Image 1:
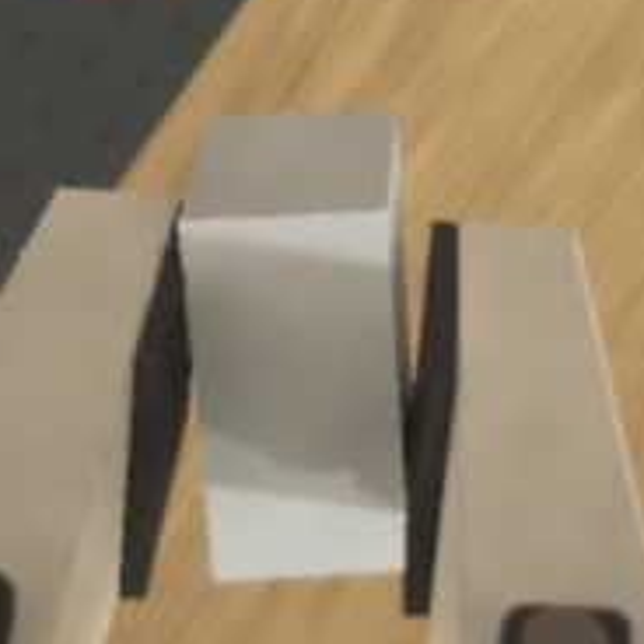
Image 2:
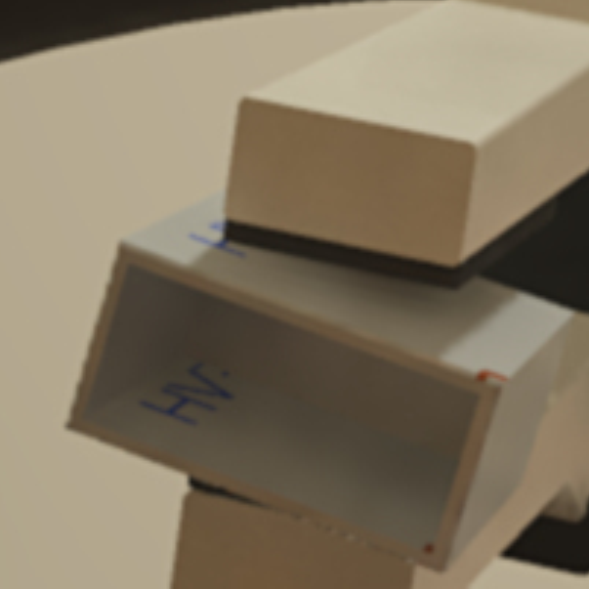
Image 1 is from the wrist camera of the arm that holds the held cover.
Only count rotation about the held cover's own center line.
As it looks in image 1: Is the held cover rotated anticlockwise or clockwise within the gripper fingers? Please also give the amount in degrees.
anticlockwise, 9°
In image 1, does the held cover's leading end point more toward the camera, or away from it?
away
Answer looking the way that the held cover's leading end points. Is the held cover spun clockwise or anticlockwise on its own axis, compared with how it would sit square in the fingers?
anticlockwise
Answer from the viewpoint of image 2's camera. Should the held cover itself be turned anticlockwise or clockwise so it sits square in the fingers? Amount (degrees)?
anticlockwise, 9°
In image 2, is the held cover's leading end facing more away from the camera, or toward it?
toward
